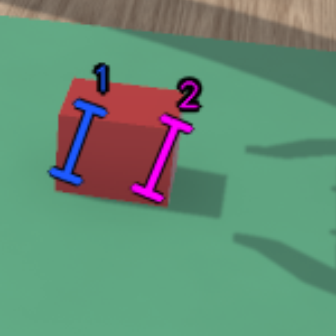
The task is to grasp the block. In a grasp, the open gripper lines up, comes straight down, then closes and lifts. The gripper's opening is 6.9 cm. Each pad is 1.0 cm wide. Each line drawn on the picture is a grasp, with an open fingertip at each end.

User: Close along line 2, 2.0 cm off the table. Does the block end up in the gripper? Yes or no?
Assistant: Yes
